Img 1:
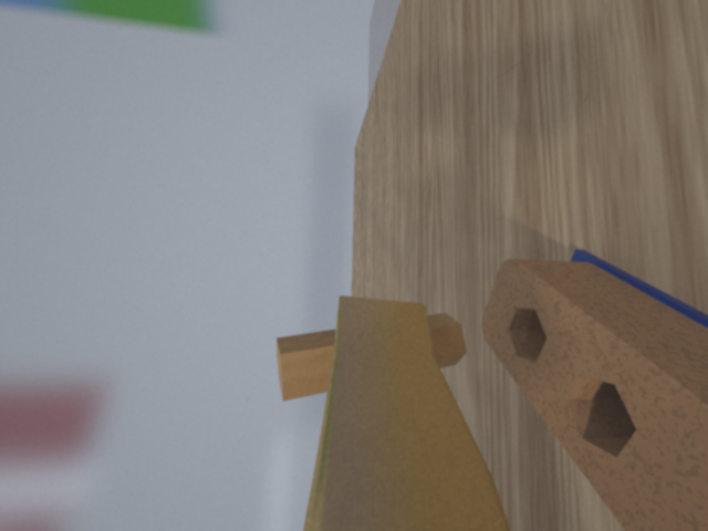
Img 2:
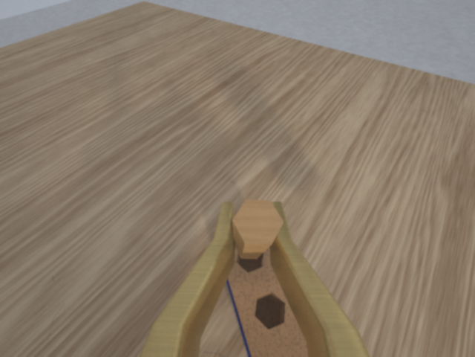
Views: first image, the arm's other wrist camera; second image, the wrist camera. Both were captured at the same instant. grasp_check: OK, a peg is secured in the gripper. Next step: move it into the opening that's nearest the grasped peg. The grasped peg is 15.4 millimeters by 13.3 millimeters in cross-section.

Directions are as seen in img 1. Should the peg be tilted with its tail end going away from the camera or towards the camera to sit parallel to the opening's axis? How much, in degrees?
8 deg away

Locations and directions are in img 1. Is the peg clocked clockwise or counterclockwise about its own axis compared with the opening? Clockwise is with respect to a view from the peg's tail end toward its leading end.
clockwise

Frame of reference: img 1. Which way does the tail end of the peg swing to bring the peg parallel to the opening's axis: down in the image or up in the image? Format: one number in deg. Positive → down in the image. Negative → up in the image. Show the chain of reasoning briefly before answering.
Leading end at (450, 338)
50 mm back along its center line: (279, 369)
If it were straight, that would be at (278, 336)
The difference has a component of 30.6 px down in the image
At about 3.95 px/mm, that's 30.6 / 3.95 = 7.7 mm
Its tail end leans asin(7.7 / 50) = 9° that way, so its leading end points up in the image
Final answer: -9
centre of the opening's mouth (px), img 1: (524, 333)
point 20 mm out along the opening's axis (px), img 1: (463, 333)
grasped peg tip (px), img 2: (249, 244)
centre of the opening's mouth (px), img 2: (250, 257)
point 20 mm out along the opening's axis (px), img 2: (250, 245)
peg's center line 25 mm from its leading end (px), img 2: (252, 236)
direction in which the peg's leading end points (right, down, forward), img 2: [-0.01, 0.42, 0.91]
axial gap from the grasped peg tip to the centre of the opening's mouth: 24.1 mm
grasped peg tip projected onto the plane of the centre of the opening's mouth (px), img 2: (248, 259)
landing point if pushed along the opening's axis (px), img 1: (524, 338)

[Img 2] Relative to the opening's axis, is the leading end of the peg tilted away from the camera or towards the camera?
away

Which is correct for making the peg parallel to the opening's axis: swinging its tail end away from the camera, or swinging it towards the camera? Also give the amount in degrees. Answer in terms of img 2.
12 deg away
